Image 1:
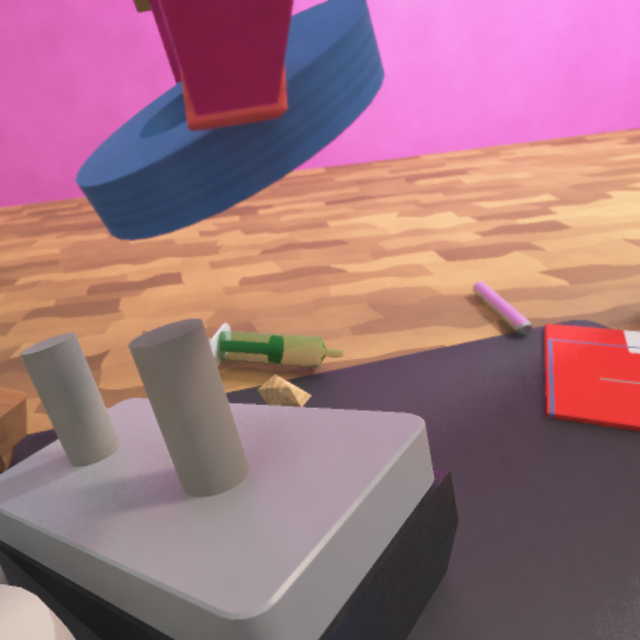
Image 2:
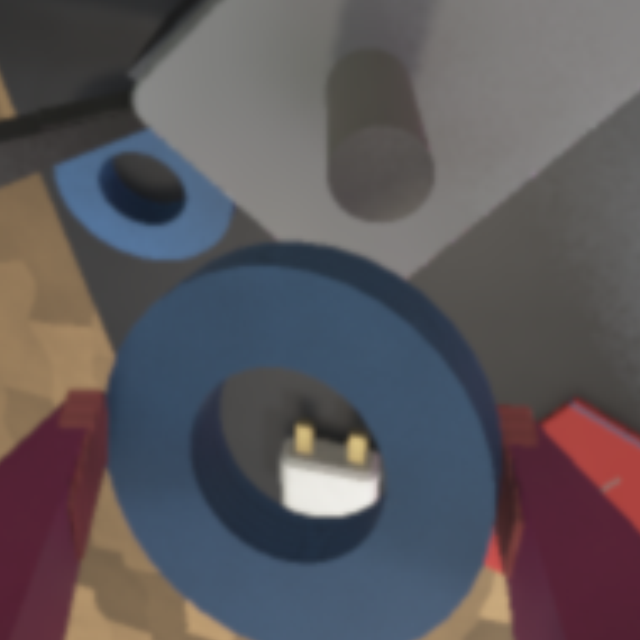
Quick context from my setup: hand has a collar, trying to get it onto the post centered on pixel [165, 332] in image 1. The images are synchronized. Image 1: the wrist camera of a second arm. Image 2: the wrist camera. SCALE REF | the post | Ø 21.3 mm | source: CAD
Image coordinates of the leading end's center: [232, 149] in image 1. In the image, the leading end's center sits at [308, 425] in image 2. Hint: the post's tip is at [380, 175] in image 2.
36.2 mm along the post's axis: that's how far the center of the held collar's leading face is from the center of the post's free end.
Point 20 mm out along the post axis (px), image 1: [139, 259]
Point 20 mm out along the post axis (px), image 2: [388, 228]
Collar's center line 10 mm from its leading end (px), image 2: [289, 458]
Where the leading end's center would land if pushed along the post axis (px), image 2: [310, 298]
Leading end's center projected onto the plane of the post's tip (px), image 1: [274, 309]

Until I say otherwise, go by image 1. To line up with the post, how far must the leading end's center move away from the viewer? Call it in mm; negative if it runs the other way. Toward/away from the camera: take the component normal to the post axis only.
14.0

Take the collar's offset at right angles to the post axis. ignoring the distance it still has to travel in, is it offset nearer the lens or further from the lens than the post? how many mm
nearer the lens, 14.0 mm

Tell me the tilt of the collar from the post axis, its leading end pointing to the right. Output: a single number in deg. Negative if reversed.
11.9

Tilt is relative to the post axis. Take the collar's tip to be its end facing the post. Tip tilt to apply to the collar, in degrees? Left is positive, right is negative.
+11.9°

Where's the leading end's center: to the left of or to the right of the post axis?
Right

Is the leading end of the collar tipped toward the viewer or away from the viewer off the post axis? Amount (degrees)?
17.2 deg away
